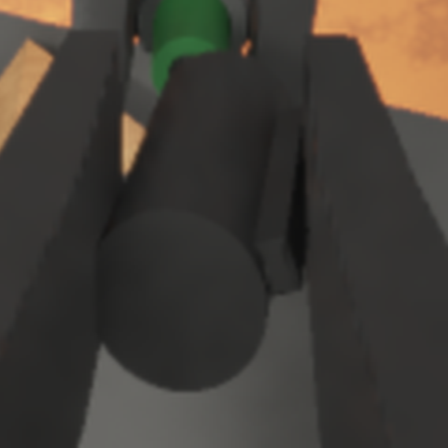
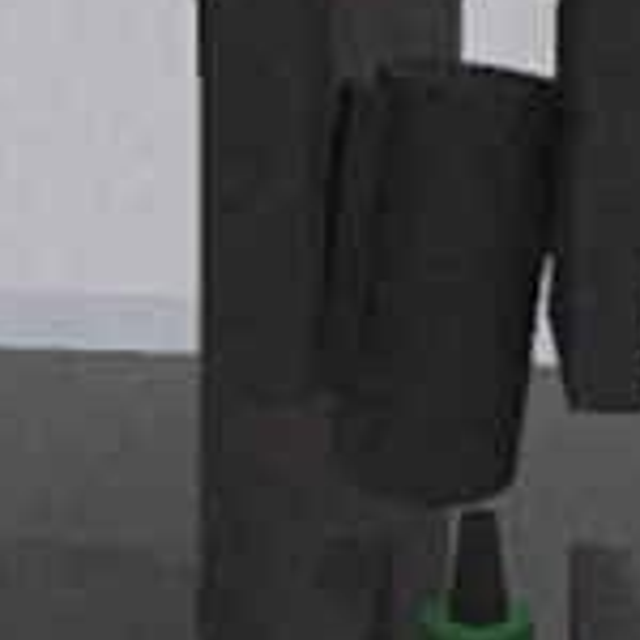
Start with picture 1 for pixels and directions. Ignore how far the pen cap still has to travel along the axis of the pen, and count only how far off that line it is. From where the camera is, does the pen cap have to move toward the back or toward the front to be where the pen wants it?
back
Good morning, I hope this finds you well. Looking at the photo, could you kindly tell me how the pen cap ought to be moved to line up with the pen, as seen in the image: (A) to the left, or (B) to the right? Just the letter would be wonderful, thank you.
A
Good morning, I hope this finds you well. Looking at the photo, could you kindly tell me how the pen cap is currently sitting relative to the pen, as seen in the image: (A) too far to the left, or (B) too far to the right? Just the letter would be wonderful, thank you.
B
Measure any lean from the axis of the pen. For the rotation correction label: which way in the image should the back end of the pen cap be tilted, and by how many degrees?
Right, 8°
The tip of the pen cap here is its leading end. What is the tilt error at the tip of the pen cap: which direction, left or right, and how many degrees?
Right, 8°
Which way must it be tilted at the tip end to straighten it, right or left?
left
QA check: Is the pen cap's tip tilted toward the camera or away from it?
The tip is tilted 5° away from the camera.
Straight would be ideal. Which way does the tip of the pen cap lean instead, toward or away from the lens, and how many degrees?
Away from the lens, 5°
